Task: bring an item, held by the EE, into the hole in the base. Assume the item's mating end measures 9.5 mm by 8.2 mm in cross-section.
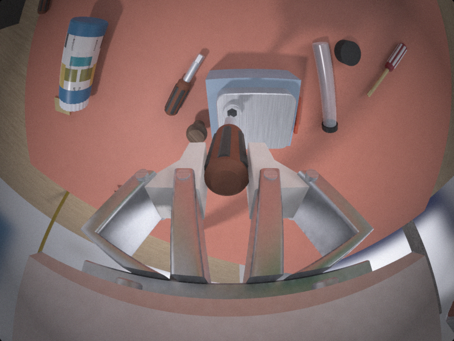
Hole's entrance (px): [232, 113]
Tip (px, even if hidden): [230, 120]
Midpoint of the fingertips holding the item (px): [226, 160]
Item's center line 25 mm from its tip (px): [229, 130]
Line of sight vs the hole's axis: 25 degrees
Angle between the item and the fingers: 13 degrees
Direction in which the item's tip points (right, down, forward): [0.04, -0.52, 0.85]
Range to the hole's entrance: 16.0 cm
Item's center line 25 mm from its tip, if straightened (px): [231, 137]
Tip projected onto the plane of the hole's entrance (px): [230, 112]
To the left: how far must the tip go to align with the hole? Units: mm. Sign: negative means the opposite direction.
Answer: -2
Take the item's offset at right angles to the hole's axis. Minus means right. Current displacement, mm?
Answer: 2 mm
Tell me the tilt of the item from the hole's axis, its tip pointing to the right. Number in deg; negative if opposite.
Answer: 1
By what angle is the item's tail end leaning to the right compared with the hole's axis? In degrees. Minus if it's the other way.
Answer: -1
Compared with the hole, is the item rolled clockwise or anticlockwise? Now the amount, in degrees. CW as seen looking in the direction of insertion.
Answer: 3 degrees clockwise
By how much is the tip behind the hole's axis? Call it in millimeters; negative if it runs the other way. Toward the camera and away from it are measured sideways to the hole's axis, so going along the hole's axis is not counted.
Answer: -1
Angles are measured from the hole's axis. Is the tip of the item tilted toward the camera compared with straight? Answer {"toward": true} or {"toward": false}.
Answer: {"toward": false}
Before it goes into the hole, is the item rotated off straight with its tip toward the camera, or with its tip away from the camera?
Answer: It's rotated with its tip away from the camera.
